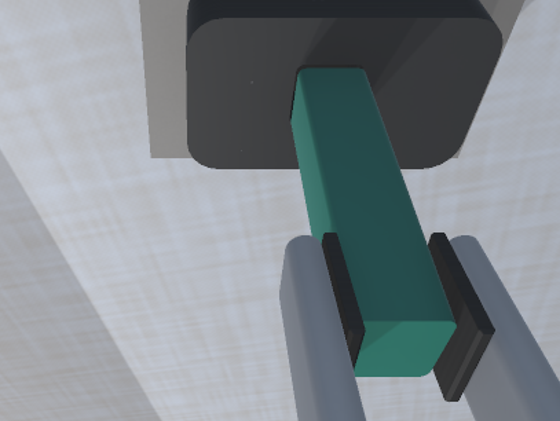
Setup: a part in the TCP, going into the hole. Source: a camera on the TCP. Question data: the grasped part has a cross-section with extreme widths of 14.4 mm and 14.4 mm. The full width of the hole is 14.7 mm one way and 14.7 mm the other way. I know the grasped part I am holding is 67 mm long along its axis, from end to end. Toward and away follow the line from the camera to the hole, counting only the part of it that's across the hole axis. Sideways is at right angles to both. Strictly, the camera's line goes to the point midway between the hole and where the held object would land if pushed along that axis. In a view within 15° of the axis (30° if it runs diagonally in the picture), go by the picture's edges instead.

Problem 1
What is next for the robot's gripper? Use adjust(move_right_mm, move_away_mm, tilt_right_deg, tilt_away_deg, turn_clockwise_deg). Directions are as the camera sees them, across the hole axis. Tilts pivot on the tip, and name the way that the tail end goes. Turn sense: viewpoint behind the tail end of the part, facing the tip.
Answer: adjust(-0.1, 0.0, 0, 0, 0)
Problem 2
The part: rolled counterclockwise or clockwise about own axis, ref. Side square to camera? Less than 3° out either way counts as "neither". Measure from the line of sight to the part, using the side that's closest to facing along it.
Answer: Clockwise
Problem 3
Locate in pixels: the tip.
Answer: (326, 99)
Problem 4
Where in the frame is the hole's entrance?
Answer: (325, 95)
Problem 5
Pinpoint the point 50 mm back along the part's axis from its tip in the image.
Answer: (371, 266)
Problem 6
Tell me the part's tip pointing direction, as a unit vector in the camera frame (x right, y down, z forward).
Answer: [0.00, -0.77, 0.64]
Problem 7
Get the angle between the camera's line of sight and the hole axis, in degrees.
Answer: 33°
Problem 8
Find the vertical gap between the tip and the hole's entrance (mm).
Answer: 1.4 mm
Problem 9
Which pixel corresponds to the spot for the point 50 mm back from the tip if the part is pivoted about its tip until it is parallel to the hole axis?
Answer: (371, 266)
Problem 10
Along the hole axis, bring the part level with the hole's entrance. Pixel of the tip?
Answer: (326, 95)
